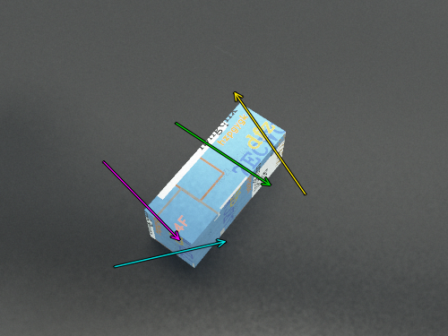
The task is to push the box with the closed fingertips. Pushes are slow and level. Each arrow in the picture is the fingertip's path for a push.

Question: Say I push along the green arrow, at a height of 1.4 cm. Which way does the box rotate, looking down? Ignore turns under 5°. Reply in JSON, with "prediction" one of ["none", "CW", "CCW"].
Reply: {"prediction": "CW"}
